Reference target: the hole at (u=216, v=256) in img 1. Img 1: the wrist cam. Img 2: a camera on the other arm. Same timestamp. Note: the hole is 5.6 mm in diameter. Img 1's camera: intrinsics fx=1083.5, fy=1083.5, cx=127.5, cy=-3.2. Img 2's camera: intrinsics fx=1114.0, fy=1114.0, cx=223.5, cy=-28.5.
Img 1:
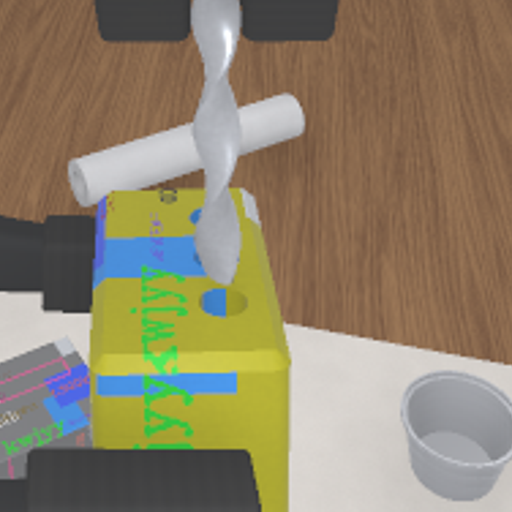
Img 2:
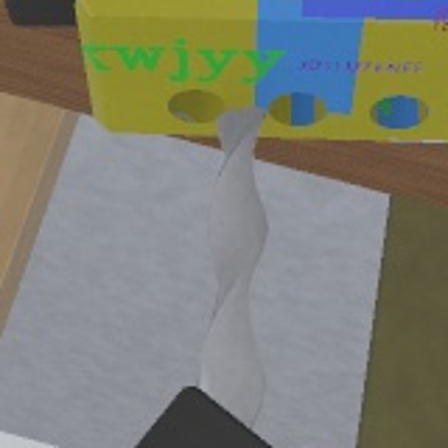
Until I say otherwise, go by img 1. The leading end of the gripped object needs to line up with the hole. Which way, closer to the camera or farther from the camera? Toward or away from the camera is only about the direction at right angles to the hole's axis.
farther
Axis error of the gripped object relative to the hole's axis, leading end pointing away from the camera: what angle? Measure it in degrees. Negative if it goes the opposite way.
0
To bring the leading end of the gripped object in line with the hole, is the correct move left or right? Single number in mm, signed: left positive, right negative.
0
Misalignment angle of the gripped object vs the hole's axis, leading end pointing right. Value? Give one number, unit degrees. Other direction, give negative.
0
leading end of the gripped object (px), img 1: (217, 273)
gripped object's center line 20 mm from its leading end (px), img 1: (216, 114)
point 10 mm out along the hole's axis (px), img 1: (216, 182)
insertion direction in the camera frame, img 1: [0.03, 0.95, 0.30]
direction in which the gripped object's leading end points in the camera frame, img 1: [0.03, 0.95, 0.30]
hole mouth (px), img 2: (297, 109)
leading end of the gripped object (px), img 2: (241, 116)
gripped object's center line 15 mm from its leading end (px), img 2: (236, 263)
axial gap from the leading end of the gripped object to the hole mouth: 1 mm
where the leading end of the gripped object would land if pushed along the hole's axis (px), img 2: (241, 106)
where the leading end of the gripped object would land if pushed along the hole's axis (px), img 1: (217, 281)
